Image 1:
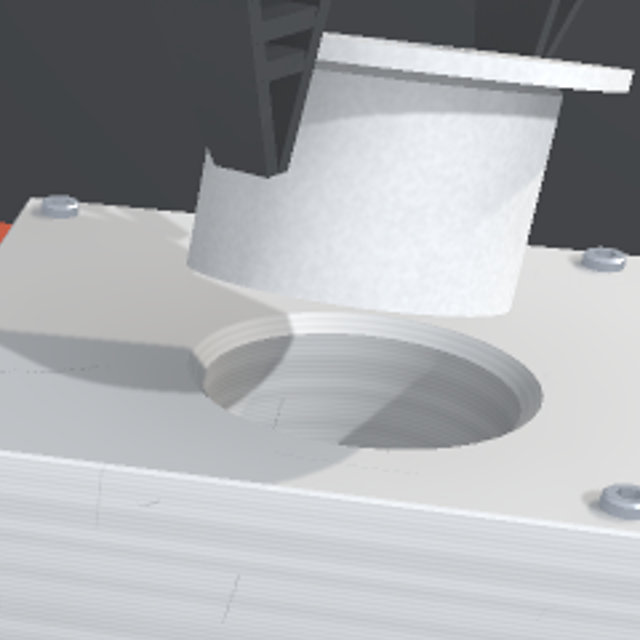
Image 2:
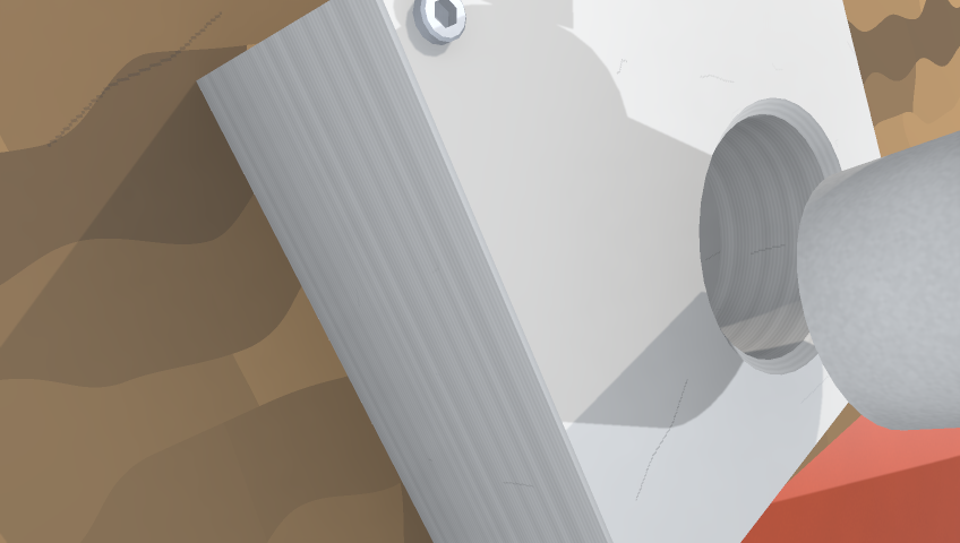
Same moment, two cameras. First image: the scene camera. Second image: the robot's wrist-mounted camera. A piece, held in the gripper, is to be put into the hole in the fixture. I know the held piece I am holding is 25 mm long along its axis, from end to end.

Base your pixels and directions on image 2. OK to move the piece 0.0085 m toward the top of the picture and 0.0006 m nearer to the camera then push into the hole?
No. Swing the piece's tail end 12° toward the bottom of the picture and 4° further from the camera, pivoting on its leading end. Then make that move, and guide it straight in.
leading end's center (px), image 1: (345, 284)
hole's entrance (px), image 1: (362, 375)
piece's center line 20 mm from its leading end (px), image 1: (386, 91)
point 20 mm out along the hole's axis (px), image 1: (392, 204)
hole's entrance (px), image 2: (783, 236)
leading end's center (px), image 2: (879, 296)
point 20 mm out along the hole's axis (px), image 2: (931, 230)
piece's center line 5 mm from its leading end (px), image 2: (917, 289)
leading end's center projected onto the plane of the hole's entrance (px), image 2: (786, 294)
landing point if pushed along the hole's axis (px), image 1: (326, 398)
